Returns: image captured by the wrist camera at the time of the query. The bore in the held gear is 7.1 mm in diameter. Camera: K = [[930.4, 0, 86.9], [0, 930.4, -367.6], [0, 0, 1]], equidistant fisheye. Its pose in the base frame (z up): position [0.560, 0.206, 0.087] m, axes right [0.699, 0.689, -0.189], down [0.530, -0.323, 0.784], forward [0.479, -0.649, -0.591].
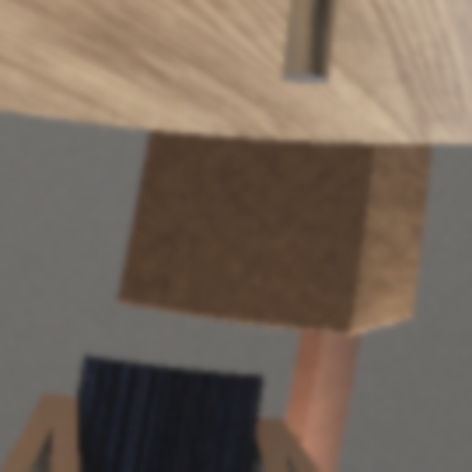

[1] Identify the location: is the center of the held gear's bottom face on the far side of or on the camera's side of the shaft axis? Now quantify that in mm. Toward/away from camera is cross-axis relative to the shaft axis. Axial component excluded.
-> Hard to tell from this view: probably between 9.0 mm to the camera's side and 1.0 mm to the far side. I'd look again from closer, or from another side.
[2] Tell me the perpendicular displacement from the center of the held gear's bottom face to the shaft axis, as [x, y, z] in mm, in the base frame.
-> [7.9, 6.5, 0.0]
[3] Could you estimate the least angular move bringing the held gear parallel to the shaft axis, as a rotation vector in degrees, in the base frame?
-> [6, 5, 0]
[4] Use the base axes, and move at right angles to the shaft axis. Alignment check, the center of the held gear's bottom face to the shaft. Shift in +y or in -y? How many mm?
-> +y, 6.5 mm
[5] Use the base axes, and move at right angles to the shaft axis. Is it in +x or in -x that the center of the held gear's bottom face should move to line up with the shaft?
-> +x
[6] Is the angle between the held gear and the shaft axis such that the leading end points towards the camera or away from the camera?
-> Away
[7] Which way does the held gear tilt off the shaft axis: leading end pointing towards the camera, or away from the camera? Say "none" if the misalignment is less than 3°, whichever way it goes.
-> Away
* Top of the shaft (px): (304,79)
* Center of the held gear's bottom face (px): (174,367)
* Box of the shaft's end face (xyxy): [280, 74, 328, 84]
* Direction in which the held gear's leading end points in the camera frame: [0.17, -0.70, 0.69]
